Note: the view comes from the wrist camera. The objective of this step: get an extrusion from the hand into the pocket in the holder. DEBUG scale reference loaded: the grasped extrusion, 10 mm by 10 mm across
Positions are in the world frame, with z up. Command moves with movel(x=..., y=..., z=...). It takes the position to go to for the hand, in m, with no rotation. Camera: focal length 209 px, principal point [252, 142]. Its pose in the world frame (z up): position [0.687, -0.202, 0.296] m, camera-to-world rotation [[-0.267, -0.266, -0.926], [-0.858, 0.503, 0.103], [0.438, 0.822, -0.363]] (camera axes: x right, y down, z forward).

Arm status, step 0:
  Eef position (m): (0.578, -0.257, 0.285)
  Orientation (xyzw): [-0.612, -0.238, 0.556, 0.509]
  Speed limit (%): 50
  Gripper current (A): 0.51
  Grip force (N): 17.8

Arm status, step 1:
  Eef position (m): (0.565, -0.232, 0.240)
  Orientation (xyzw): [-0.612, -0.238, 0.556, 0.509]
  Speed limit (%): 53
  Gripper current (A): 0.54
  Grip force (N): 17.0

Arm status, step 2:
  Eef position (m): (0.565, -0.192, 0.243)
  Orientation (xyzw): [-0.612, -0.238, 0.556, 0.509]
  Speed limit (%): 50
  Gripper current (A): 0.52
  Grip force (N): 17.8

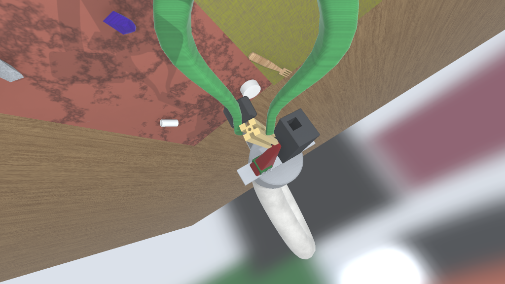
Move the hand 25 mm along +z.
movel(x=0.565, y=-0.192, z=0.268)
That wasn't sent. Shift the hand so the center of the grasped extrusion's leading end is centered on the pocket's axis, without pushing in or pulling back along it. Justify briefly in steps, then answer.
Now at (0.565, -0.192, 0.243)
Move by (-0.011, -0.028, -0.008)
x: 0.565 - 0.011 = 0.554
y: -0.192 - 0.028 = -0.220
z: 0.243 - 0.008 = 0.235
So: movel(x=0.554, y=-0.220, z=0.235)
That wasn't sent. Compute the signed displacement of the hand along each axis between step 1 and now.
(0.000, 0.040, 0.003)
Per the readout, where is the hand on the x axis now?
0.565
